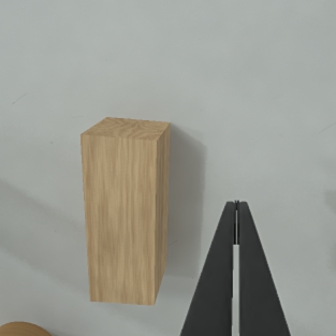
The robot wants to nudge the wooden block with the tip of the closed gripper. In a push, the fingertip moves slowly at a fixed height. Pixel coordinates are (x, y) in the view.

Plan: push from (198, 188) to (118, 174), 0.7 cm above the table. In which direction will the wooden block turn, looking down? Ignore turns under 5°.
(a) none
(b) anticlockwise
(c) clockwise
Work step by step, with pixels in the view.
In the view, it goes mostly left.
The center of mass is at (130, 211). Projected to the push's height, it's at (136, 201).
The push's line passes above the center of mass.
Pushing left, above the center of mass, turns it counterclockwise.
Answer: b
